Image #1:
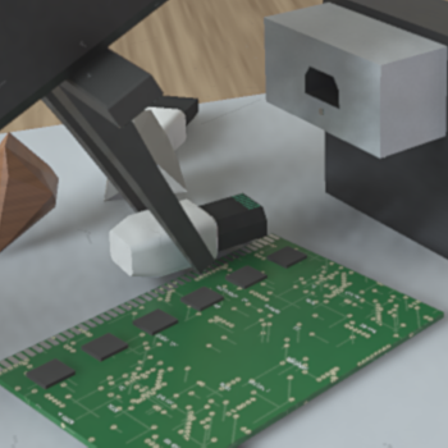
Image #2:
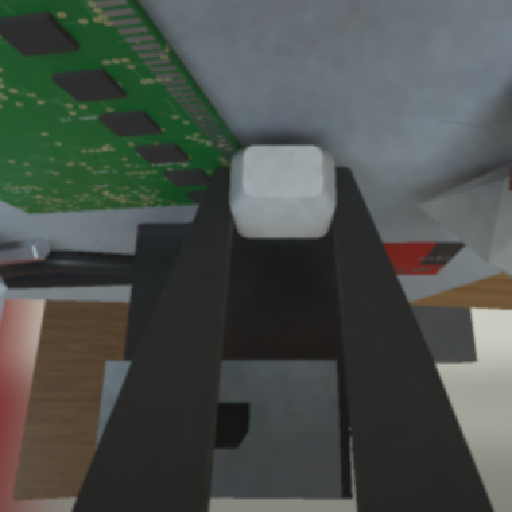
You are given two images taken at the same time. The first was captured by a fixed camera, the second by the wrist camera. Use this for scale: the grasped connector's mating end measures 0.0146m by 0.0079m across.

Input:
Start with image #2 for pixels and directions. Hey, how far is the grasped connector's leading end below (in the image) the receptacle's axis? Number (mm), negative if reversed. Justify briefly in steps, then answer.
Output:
Tip at (282, 226), receptacle at (213, 425)
Gap along the axis ≈ 12.0 mm
Pushed straight in, it lands at (286, 238)
Its miss has a component of 185.2 px up in the image
Scale that way ≈ 4.9 px/mm
Offset = 185.2 / 4.9 = 37.8 mm
Answer: -37.8
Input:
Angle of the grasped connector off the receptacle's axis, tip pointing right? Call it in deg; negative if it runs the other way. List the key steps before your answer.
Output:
Tip at (282, 226)
30 mm back along its center line: (282, 185)
If it were straight, that would be at (272, 184)
The difference has a component of 10.7 px right
At about 5.82 px/mm, that's 10.7 / 5.82 = 1.8 mm
Its tail end leans asin(1.8 / 30) = 3° that way, so its tip points left
Answer: -3
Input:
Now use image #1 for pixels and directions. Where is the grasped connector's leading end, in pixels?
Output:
(253, 212)
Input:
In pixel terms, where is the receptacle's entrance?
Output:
(321, 86)
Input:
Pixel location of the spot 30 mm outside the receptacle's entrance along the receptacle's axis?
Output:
(222, 114)
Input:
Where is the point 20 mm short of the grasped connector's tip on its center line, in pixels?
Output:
(186, 233)
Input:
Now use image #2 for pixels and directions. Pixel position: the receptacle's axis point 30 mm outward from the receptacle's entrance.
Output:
(183, 433)
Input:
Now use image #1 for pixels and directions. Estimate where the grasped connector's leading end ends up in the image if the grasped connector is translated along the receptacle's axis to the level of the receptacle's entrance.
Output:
(290, 199)
